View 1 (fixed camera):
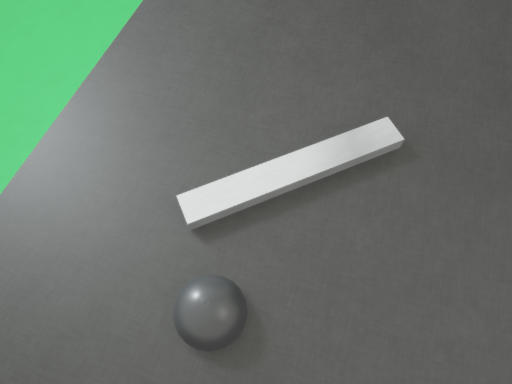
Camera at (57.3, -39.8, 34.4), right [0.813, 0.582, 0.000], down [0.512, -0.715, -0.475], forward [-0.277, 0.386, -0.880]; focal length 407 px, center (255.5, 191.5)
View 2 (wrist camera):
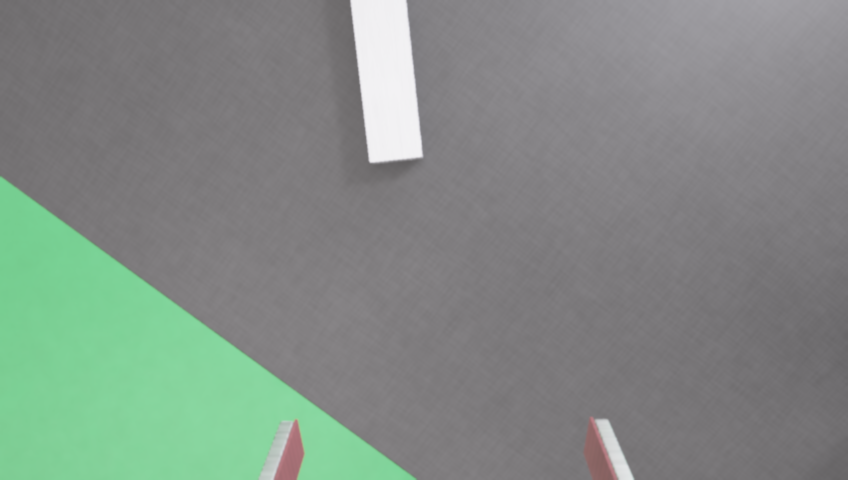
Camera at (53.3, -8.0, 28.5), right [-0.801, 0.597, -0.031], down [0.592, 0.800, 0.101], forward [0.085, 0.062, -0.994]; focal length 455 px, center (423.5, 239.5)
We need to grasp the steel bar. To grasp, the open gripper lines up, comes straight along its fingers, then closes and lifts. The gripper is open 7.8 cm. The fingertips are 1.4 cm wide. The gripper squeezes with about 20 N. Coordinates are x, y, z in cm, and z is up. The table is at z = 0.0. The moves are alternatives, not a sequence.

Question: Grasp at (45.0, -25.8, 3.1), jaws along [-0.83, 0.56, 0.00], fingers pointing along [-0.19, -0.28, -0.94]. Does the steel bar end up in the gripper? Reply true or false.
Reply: false

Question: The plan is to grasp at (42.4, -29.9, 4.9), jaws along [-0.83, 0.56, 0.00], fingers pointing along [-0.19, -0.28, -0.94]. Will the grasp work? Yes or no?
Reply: No

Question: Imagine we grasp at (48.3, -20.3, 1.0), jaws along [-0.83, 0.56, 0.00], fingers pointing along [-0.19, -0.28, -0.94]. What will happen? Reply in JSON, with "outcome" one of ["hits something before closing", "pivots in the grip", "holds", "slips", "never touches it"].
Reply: {"outcome": "holds"}
